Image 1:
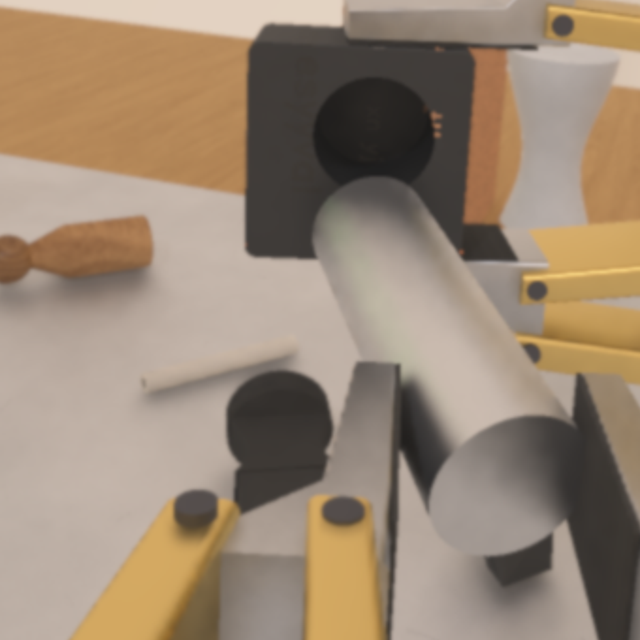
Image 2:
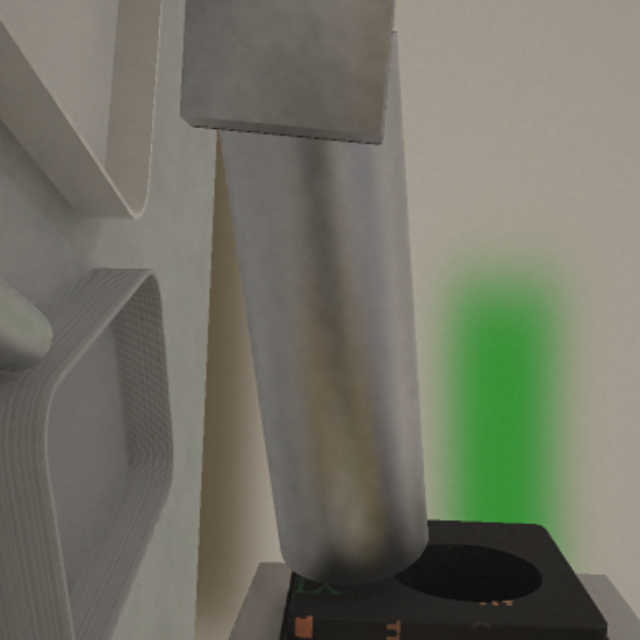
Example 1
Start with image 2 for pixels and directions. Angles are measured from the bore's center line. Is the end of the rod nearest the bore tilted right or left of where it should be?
right

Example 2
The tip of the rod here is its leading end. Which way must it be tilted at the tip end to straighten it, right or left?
left

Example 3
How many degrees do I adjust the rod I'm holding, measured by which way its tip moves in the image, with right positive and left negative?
-6.1°

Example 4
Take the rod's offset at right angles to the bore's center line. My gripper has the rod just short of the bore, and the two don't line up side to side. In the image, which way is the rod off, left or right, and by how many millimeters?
Left, 17.9 mm

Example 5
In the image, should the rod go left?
No

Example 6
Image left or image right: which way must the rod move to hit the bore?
Image right

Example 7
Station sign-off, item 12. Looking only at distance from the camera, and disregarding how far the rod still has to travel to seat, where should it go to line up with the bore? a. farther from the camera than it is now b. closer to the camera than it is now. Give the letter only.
a

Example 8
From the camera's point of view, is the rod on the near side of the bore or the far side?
The near side.

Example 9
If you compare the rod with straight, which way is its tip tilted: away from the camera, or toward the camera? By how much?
Away from the camera, 15.5 degrees

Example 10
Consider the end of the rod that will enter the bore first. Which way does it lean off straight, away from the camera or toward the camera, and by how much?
Away from the camera, 15.5°

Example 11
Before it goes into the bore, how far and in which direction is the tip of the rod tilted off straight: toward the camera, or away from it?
15.5° away from the camera
